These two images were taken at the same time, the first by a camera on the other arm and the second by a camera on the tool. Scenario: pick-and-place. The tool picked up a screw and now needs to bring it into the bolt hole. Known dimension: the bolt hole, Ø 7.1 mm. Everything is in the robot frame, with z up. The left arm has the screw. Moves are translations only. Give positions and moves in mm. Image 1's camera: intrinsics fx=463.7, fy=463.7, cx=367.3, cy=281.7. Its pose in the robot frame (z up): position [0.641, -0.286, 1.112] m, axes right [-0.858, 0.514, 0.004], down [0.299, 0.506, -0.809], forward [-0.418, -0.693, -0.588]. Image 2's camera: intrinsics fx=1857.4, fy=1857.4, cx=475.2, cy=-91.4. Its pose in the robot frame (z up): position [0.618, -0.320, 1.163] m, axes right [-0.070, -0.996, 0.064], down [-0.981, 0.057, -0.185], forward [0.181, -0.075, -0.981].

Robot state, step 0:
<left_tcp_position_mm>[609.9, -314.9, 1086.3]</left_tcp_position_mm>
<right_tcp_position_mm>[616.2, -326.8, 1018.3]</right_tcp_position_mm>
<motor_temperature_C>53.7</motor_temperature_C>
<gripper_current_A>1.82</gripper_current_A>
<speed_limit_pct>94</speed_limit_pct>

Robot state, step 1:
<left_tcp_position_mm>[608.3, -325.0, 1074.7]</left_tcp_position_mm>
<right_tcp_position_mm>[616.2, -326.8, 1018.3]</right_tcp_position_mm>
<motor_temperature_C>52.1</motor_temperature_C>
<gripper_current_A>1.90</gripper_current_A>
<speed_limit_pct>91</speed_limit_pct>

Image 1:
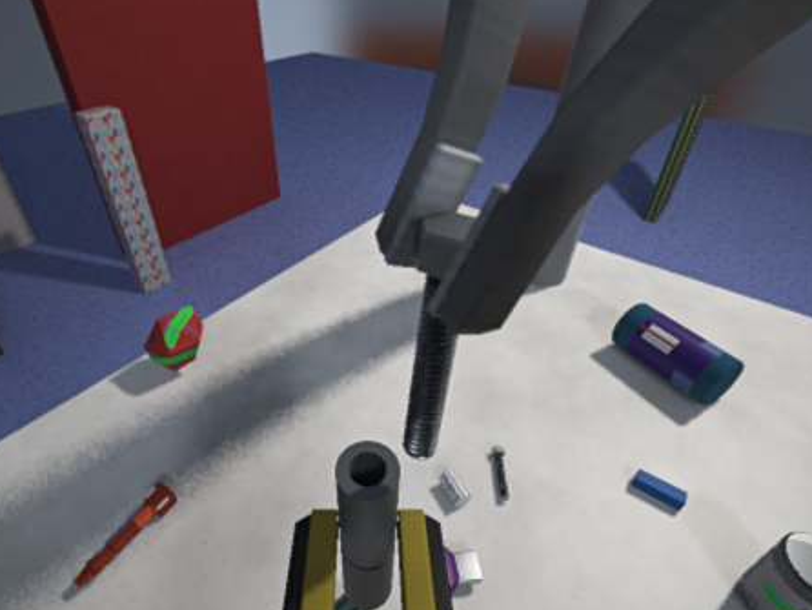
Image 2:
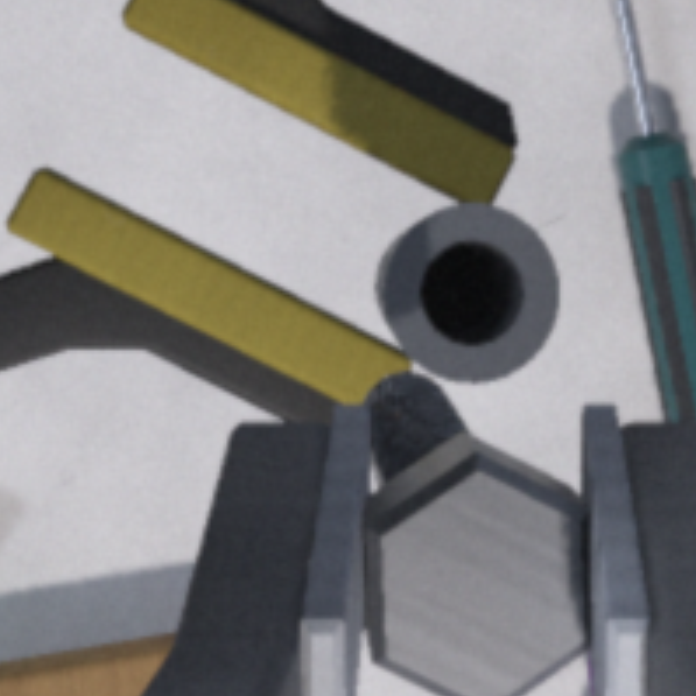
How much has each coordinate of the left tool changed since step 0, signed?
[-1.6, -10.1, -11.6]

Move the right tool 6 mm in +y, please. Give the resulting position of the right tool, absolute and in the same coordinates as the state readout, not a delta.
[616.2, -320.8, 1018.3]

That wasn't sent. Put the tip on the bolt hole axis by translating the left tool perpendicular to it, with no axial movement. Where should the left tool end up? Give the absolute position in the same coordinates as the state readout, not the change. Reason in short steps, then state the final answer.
Now at [608.3, -325.0, 1074.7]
Move by [7.2, -5.2, 0.0]
x: 608.3 + 7.2 = 615.5
y: -325.0 - 5.2 = -330.2
z: 1074.7 + 0.0 = 1074.7
Final answer: [615.5, -330.2, 1074.7]
